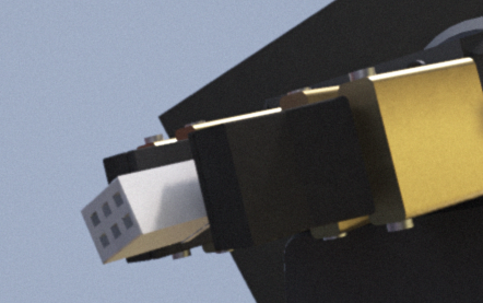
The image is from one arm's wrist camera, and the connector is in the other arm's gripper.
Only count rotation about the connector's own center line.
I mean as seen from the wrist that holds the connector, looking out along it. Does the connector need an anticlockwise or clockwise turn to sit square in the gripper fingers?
anticlockwise
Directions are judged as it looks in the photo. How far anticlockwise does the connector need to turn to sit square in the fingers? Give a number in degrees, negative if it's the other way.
-17
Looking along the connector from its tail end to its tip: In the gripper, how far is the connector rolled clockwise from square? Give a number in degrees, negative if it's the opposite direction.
17
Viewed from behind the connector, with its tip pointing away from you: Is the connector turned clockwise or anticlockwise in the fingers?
clockwise
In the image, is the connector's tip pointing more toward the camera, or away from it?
toward
